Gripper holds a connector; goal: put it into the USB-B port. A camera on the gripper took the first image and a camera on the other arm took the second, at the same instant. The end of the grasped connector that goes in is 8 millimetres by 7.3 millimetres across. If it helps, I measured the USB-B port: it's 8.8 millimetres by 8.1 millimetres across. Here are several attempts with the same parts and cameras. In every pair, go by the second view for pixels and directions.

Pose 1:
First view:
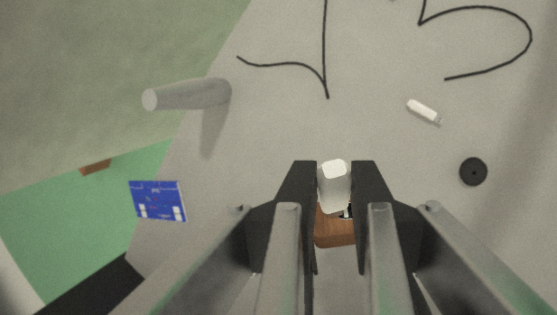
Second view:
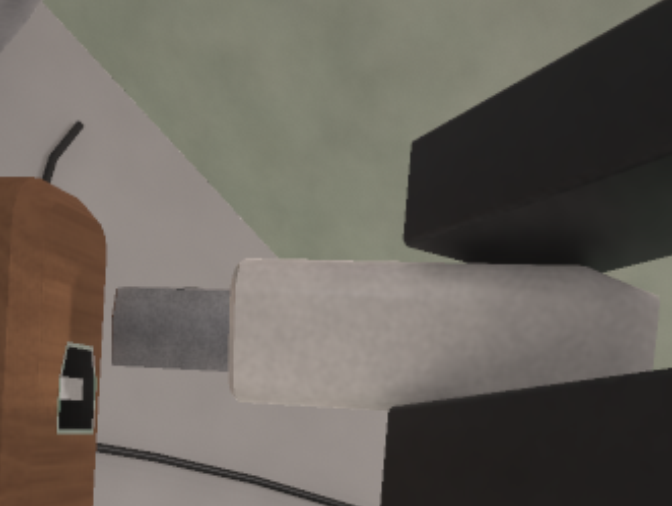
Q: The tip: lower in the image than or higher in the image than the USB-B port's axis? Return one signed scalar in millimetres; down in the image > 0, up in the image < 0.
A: -6.6
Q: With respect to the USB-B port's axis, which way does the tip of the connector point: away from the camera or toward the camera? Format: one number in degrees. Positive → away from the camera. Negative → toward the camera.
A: 1
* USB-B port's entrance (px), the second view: (77, 389)

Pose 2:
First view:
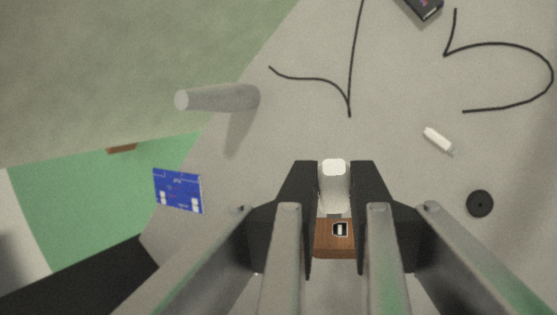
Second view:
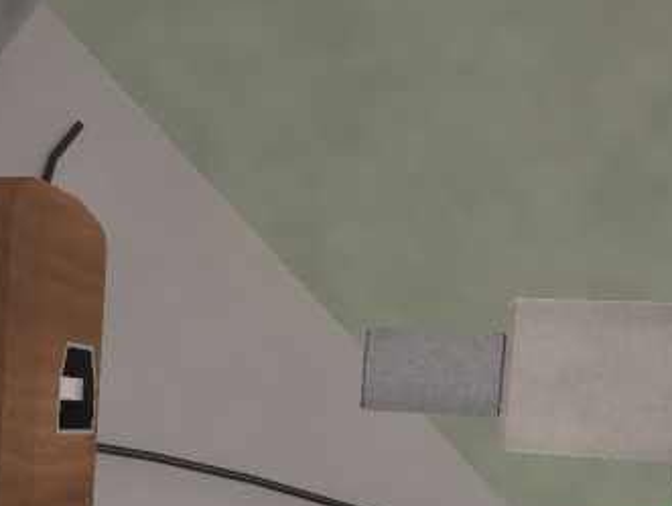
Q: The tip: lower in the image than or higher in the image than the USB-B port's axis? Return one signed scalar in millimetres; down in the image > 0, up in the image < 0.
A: -3.5
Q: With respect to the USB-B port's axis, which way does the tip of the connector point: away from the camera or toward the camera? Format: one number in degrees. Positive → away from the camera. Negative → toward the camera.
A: 0
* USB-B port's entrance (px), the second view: (77, 389)

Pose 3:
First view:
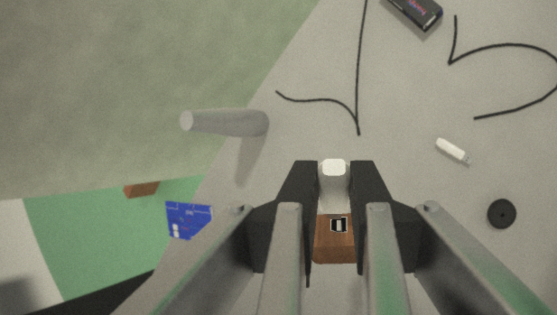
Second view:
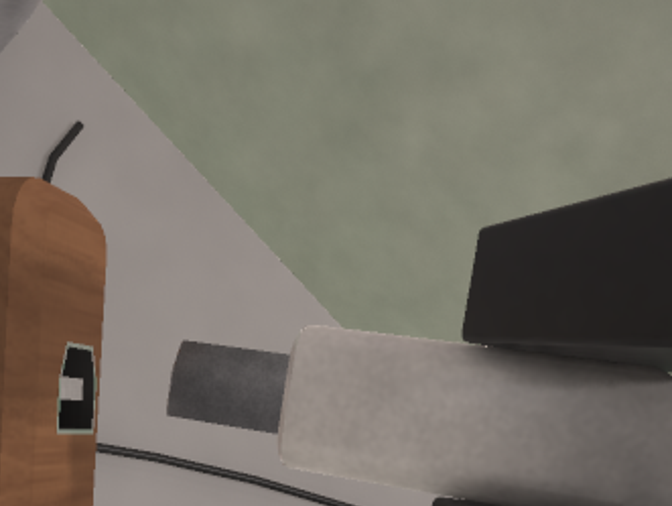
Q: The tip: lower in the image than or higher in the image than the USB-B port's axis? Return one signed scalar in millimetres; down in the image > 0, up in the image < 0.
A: -1.6
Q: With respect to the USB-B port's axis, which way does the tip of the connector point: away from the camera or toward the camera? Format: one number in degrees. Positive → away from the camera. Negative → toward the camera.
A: 8
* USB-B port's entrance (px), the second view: (77, 389)
